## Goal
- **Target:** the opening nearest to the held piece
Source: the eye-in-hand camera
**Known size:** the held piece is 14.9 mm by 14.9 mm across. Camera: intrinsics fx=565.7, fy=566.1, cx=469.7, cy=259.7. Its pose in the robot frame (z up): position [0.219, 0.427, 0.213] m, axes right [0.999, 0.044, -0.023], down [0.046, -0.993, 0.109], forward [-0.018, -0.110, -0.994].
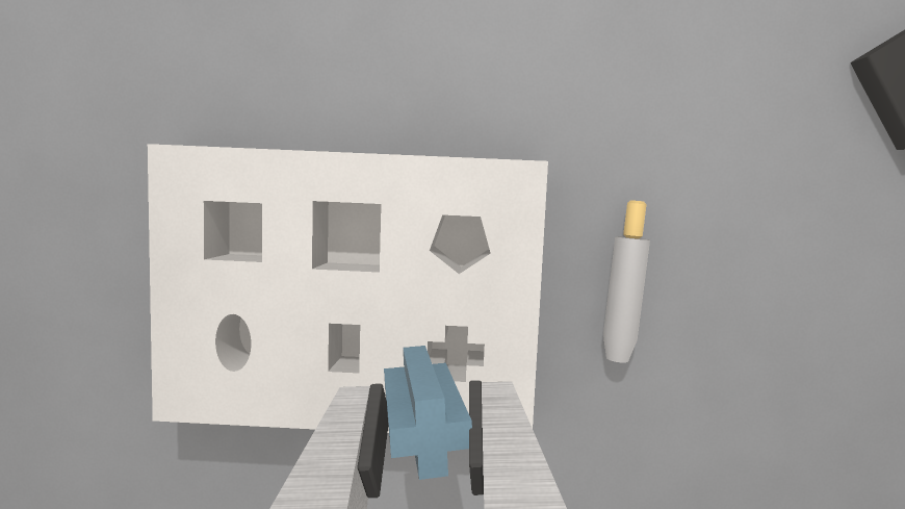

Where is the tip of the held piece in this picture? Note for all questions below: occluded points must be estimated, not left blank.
[415, 376]
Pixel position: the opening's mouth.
[455, 353]
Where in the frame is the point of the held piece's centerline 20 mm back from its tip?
[423, 407]
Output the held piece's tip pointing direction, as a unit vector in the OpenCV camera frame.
[-0.18, -0.12, 0.98]
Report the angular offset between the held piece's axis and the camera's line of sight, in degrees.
19.3
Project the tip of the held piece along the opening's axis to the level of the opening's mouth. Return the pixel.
[425, 351]
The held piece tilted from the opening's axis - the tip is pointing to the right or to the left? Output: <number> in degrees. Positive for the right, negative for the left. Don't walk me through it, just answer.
-11.4
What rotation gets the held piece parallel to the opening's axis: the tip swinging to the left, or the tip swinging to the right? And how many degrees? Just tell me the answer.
11.4 degrees right
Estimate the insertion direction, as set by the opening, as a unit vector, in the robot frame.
[0.00, 0.00, -1.00]
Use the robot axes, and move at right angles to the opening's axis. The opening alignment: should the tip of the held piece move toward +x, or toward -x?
+x
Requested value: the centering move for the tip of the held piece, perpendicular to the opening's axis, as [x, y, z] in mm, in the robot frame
[8.6, -0.2, 0.0]
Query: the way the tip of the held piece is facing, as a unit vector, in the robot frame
[-0.20, 0.01, -0.98]
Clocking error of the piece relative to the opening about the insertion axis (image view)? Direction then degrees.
CCW 4.9 deg
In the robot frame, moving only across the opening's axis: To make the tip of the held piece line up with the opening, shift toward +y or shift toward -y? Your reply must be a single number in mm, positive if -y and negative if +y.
0.2
